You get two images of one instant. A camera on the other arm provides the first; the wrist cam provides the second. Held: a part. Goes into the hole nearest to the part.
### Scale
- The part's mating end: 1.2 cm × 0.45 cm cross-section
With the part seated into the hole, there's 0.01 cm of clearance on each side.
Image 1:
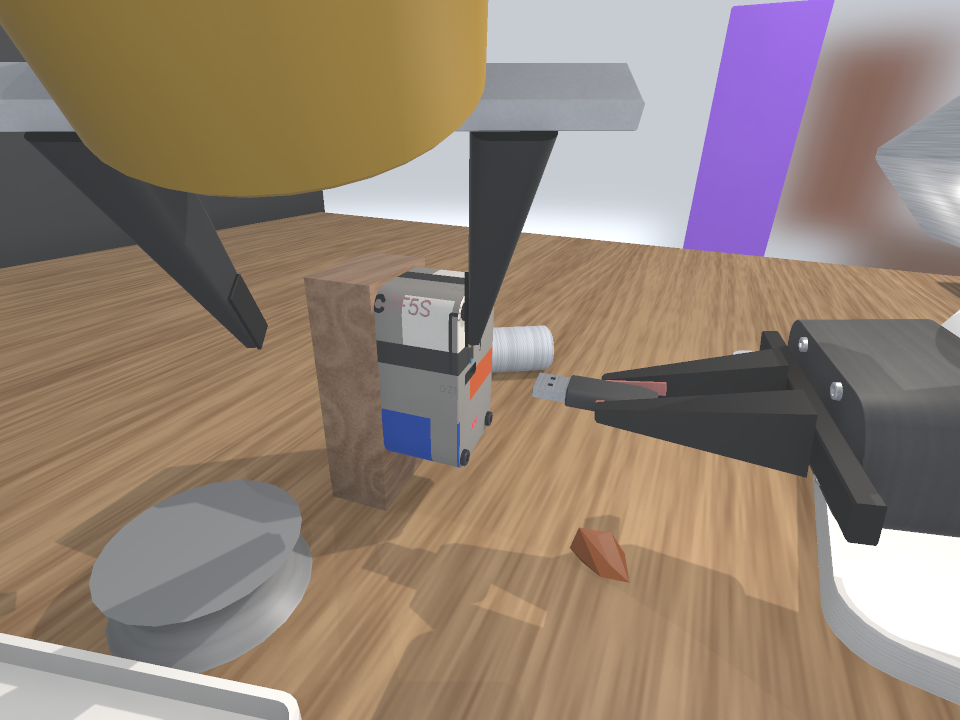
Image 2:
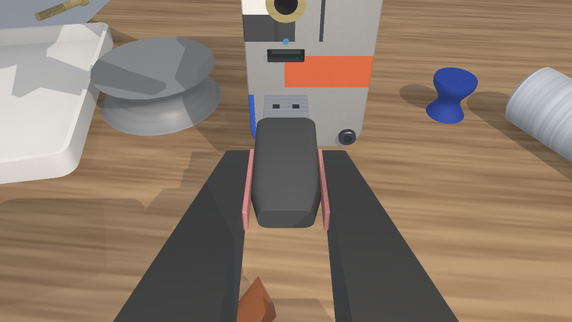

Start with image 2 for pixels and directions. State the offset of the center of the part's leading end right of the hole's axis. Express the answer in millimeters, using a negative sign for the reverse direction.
0
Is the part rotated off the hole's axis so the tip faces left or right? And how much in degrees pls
0°
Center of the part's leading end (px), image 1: (535, 384)
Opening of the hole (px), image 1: (470, 373)
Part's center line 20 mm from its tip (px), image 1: (590, 393)
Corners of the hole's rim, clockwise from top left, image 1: (475, 361), (475, 371), (465, 385), (465, 374)
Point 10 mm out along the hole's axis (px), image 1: (495, 377)
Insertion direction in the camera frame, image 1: [-0.94, -0.16, 0.29]
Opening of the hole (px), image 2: (285, 55)
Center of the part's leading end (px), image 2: (285, 101)
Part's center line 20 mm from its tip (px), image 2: (285, 148)
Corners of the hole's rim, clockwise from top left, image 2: (266, 49), (304, 49), (304, 62), (267, 62)
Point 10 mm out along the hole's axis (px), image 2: (285, 71)
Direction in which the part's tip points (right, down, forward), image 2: [0.00, -0.69, 0.73]
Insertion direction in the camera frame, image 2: [0.00, -0.69, 0.73]
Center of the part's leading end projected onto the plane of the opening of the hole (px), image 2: (285, 55)
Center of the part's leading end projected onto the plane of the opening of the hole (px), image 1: (470, 372)
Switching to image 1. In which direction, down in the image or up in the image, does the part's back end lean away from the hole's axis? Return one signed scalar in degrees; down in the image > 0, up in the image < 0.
0
